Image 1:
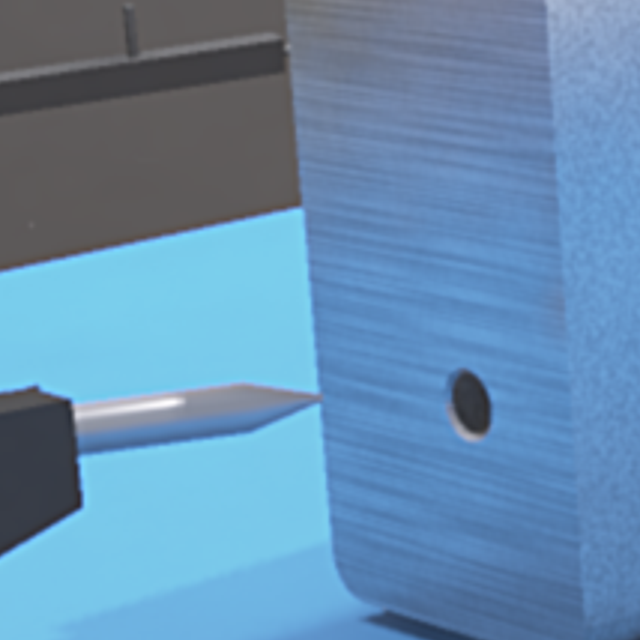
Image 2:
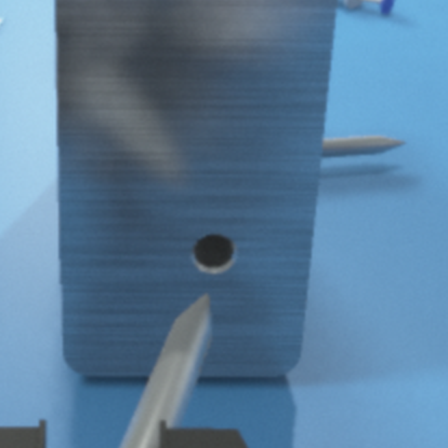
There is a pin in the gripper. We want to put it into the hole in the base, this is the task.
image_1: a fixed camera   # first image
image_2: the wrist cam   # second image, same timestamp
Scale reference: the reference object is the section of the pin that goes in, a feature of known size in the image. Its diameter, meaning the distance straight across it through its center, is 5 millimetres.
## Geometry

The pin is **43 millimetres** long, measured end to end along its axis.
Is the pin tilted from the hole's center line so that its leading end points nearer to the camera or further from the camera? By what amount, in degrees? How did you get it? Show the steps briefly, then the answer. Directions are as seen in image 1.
If it were straight, the pin would be seen about 55° from end-on
It's seen about 75° from end-on
Its tail end leans 75 - 55 = 20° further from the camera, so its leading end points nearer to the camera
Answer: 20° nearer
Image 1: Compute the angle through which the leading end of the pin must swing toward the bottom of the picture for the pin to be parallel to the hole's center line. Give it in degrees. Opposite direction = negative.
-8
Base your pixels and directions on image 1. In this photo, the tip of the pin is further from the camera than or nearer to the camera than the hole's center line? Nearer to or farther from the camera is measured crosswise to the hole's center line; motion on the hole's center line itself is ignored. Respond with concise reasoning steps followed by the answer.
Image 1: leading end at (322, 397), hole at (468, 404)
Image 2: leading end at (206, 296), hole at (214, 253)
Let g be the gap along the axis, d the offset away from image 1's camera, and s the offset downward in image 1
s ≈ -4.6 mm
In image 1 it looks 12.9 mm out along the axis: 0.8 g + 0.6 d = 12.9
In image 2 it looks -2.3 mm across the axis (right is positive): -1.0 d + 0.08 s = -2.3
Solving: g = 14.7 mm, d = 1.9 mm
Answer: further
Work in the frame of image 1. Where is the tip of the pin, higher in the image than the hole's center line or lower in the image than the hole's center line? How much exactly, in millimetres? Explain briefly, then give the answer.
Leading end at (322, 397), hole at (468, 404)
Gap along the axis ≈ 14.7 mm
Pushed straight in, it lands at (443, 362)
Its miss has a component of 47.9 px toward the top of the picture
Scale that way ≈ 10.43 px/mm
Offset = 47.9 / 10.43 = 4.6 mm
Answer: 4.6 mm higher
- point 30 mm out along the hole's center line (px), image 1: (215, 480)
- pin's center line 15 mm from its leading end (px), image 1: (168, 418)
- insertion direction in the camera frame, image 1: [0.84, -0.28, 0.45]
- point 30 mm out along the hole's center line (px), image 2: (251, 410)
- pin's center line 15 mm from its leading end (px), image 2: (176, 372)
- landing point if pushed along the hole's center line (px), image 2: (193, 233)
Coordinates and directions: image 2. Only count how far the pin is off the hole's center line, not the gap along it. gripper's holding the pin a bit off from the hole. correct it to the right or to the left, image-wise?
to the right
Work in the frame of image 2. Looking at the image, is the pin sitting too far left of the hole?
Yes
